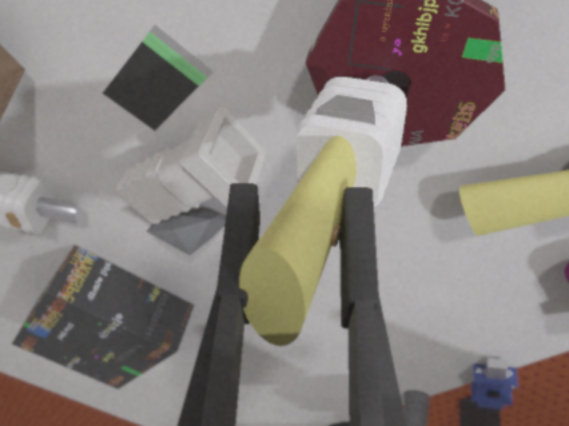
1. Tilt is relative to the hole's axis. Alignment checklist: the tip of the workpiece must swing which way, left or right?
left

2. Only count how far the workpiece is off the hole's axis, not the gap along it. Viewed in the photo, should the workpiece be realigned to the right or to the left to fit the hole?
Right

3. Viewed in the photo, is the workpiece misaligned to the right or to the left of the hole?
Left

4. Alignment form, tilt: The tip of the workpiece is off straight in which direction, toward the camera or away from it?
The tip is off straight by 9° away from the camera.

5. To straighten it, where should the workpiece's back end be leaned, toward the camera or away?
It should be leaned away from the camera.

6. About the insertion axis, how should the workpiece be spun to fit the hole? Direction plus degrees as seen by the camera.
CW 5°

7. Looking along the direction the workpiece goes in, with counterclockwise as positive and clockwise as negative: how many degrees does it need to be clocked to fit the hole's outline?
-5°
